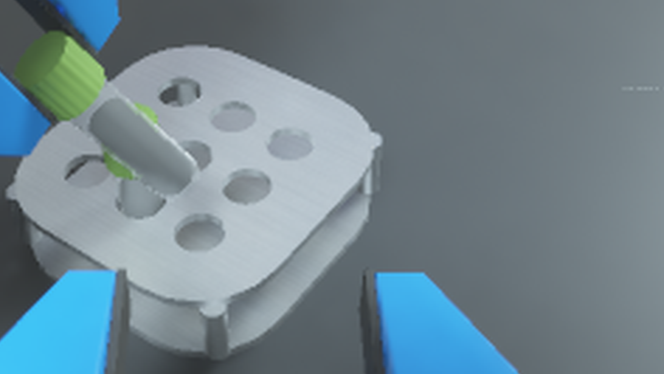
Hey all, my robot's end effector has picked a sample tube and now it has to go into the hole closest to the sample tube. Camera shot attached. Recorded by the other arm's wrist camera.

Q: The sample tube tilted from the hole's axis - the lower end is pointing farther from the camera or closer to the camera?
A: farther

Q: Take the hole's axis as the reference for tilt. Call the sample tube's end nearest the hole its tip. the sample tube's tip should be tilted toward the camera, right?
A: yes

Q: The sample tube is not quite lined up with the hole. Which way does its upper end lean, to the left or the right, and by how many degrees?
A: To the left, 31°

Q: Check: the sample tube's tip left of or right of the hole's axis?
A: left

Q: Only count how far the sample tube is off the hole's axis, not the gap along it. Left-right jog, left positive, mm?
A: -2.4 mm

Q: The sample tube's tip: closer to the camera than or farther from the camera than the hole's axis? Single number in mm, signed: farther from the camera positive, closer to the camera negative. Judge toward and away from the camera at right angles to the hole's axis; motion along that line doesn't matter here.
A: -2.6

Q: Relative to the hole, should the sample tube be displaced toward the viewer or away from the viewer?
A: Away from the viewer

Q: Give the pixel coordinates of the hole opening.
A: (199, 232)

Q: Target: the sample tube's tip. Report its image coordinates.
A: (180, 180)

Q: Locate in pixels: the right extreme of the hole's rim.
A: (225, 229)

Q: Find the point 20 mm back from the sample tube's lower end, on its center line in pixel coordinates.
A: (110, 120)

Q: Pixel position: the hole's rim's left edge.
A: (173, 235)

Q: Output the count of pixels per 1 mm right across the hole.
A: 5.1

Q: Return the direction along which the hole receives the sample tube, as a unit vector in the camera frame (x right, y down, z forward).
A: [0.04, 0.62, 0.78]

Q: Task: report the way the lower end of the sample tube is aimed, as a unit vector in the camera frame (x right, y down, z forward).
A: [0.54, 0.44, 0.72]

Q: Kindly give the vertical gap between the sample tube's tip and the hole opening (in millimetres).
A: 17.4

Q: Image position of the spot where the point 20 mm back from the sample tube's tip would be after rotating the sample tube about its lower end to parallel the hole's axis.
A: (169, 96)

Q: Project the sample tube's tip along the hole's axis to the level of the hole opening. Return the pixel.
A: (188, 243)
